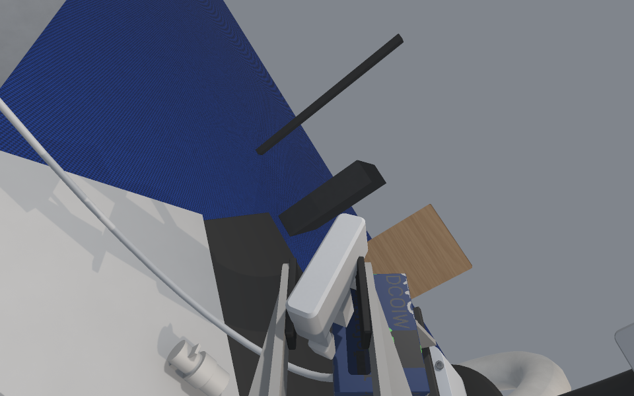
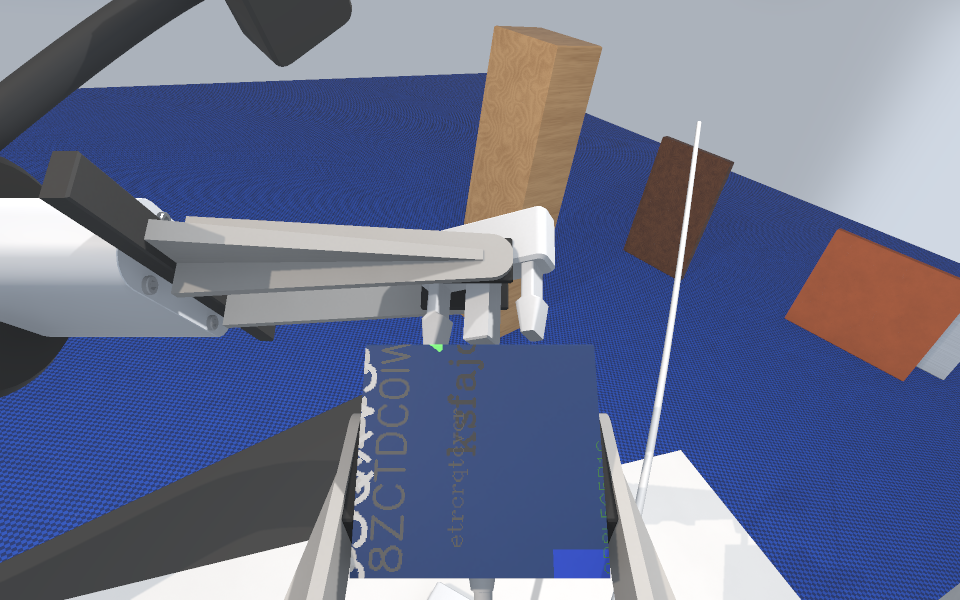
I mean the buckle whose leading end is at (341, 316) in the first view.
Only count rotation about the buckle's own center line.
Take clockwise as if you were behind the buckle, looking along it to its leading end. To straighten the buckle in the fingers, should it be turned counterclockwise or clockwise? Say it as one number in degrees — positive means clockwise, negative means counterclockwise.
-27
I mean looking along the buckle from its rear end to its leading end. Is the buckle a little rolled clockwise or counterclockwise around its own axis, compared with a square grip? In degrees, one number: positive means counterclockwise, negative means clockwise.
-27
